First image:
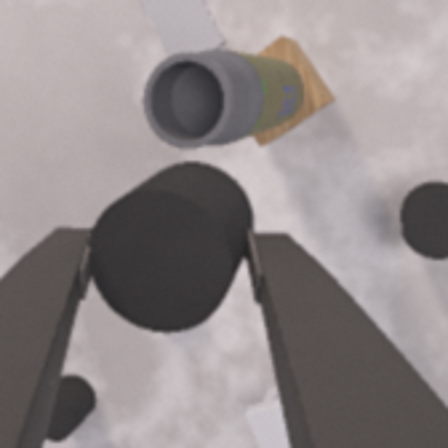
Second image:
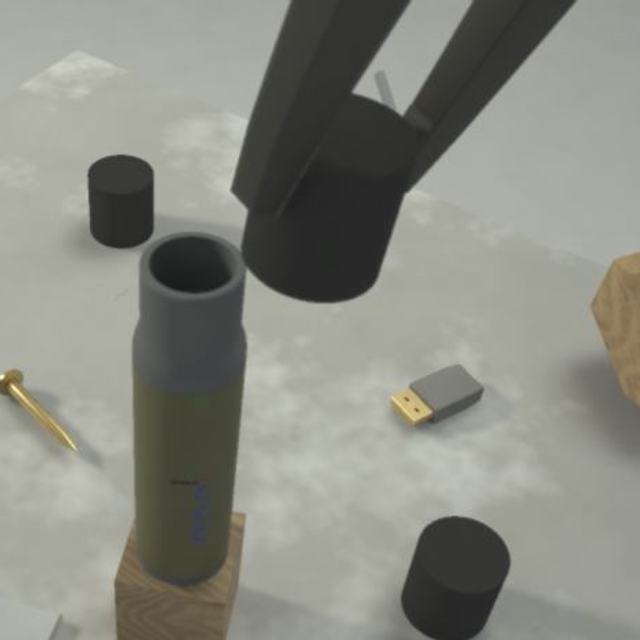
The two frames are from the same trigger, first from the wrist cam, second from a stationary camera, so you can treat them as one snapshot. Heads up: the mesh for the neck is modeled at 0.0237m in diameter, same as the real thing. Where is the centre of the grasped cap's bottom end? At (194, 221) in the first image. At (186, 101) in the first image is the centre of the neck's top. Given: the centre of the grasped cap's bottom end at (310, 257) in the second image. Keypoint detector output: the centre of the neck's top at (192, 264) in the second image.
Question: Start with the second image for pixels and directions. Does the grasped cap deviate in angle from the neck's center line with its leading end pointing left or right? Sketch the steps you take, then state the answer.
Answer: Leading end at (310, 257)
20 mm back along its center line: (331, 174)
If it were straight, that would be at (322, 174)
The difference has a component of 9.7 px right
At about 5.41 px/mm, that's 9.7 / 5.41 = 1.8 mm
Its tail end leans asin(1.8 / 20) = 5° that way, so its leading end points left
Final answer: Left
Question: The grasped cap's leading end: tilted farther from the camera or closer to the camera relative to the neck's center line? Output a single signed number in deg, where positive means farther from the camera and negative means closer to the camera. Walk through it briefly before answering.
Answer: If it were straight, the grasped cap would be seen about 51° from end-on
It's seen about 52° from end-on
Its tail end leans 52 - 51 = 1° farther from the camera, so its leading end points closer to the camera
Final answer: -1
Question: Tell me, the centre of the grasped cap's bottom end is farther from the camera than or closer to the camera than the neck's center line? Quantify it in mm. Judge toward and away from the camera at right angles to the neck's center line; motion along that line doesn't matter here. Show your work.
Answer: The second image: leading end at (310, 257), neck at (192, 264)
The first image: leading end at (194, 221), neck at (186, 101)
Let g be the gap along the axis, d the offset away from the second image's camera, and s the offset to the right in the second image
s ≈ 24.3 mm
In the second image it looks 2.2 mm out along the axis: 0.76 g + 0.65 d - 0.04 s = 2.2
In the first image it looks 0.6 mm out along the axis: 0.32 g - 0.75 d - 0.58 s = 0.6
Solving: g = 15.3 mm, d = -13.0 mm
Final answer: Closer, 13.0 mm
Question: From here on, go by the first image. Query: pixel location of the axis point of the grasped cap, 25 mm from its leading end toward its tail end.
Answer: (163, 256)
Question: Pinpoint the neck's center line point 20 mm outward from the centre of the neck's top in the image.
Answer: (156, 104)
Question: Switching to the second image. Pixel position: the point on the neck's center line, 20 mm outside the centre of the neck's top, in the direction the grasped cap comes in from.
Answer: (195, 189)
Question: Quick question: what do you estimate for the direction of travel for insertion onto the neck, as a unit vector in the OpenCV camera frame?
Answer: [-0.02, 0.68, 0.74]
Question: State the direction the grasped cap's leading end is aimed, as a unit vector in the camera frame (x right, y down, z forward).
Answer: [-0.11, 0.68, 0.72]
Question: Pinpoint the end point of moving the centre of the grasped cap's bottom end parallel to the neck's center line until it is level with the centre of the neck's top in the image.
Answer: (302, 312)
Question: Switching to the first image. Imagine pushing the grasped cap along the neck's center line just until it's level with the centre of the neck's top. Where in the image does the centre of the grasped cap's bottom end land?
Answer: (212, 208)
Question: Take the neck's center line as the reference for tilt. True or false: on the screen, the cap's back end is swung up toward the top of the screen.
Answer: False
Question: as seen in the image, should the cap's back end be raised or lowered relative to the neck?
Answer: it should be raised.
